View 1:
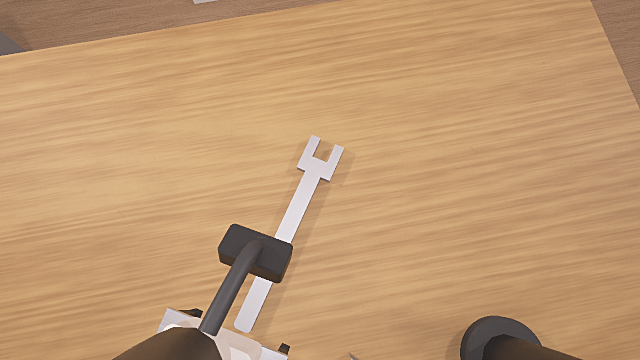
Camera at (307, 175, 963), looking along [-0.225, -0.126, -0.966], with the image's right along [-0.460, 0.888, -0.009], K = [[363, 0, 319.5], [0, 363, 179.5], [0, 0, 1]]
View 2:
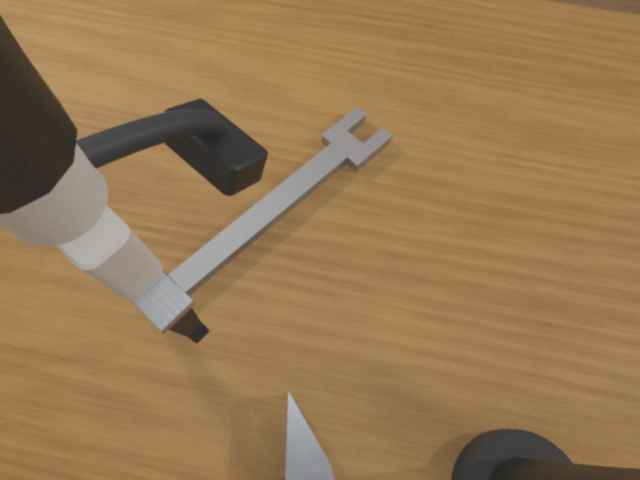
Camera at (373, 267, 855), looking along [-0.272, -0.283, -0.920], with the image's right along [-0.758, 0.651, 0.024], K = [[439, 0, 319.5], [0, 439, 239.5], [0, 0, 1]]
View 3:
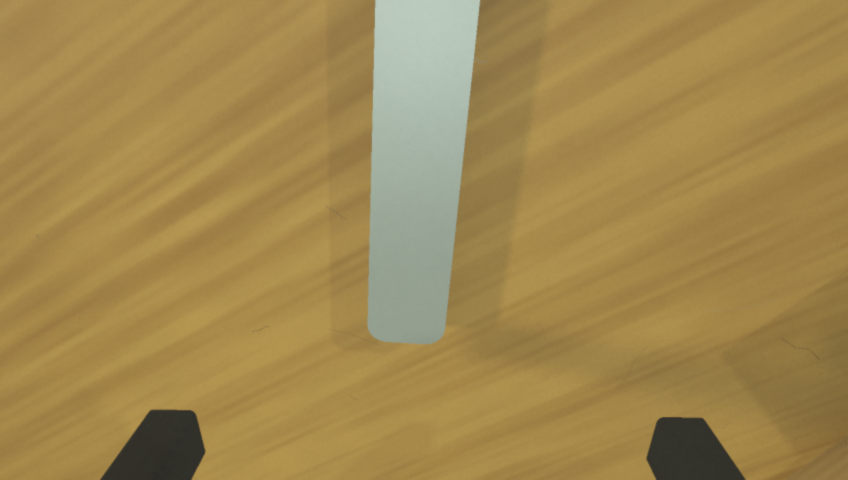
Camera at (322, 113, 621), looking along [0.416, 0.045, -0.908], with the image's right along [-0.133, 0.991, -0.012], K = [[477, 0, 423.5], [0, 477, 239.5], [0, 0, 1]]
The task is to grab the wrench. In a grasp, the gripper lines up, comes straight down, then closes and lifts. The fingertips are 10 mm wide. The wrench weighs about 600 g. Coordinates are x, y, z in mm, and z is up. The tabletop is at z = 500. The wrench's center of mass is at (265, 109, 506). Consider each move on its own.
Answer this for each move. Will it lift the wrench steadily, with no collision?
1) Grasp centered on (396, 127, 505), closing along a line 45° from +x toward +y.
No
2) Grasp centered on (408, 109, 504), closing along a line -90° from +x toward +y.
No
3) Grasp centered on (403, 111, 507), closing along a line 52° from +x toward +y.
No
